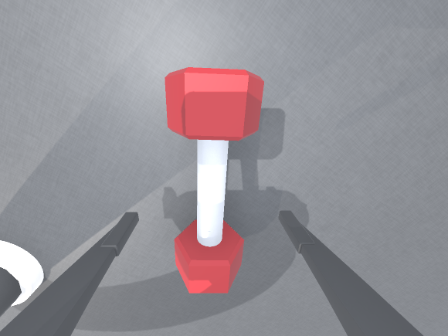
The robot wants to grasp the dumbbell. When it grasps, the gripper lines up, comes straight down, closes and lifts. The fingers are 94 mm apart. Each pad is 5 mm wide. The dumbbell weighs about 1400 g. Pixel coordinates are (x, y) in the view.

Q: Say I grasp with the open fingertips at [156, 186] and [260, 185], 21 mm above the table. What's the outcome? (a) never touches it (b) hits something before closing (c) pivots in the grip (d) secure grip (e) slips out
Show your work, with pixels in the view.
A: Way in: clear.
The fingers overlap it by 21 mm from their tips.
Width at the pads: 23 mm
Once gripped, the pads press on it head-on.
Weight: about 1400 g
Center of mass: [211, 191], 2 mm horizontally from the middle of where it's gripped
The pads can hold that.
Answer: d
